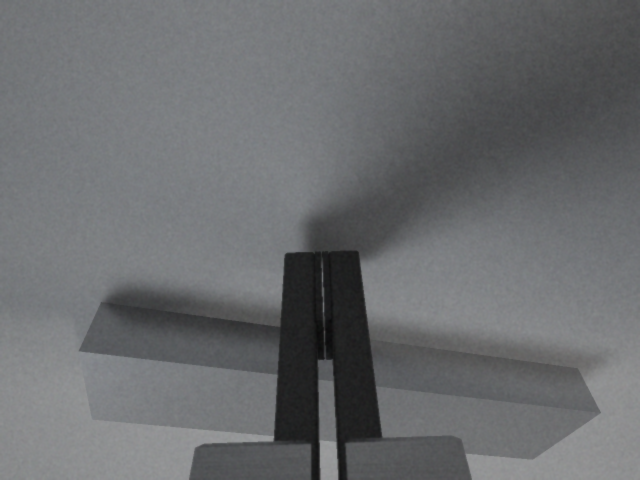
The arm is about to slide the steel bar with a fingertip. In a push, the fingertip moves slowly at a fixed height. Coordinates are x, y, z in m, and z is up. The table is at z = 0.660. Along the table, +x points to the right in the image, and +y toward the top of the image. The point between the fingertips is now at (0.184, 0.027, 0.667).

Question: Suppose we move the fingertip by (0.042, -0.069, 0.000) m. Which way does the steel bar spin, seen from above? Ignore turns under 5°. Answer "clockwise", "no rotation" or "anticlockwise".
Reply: clockwise
